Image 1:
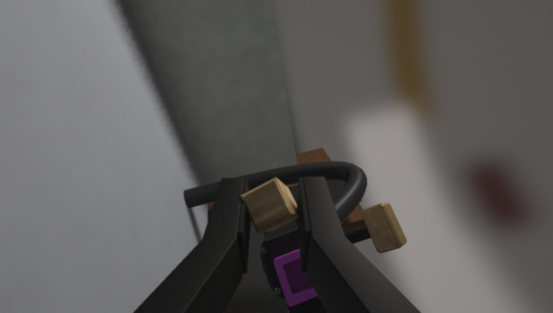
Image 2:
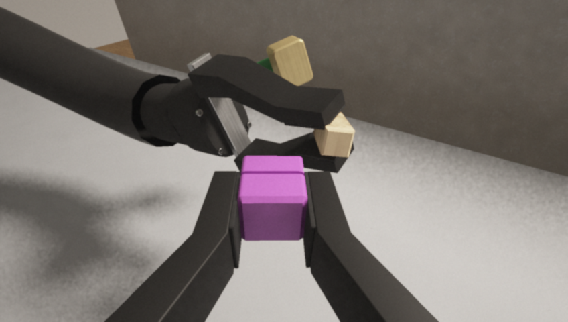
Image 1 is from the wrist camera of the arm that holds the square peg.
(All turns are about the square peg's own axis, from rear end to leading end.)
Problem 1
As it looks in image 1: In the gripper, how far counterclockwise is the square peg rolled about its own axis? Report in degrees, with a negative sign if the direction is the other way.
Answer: 25
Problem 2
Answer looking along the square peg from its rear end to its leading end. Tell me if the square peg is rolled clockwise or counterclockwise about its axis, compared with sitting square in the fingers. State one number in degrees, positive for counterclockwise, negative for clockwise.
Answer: 25
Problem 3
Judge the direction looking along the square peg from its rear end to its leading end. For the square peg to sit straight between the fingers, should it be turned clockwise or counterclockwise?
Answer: clockwise
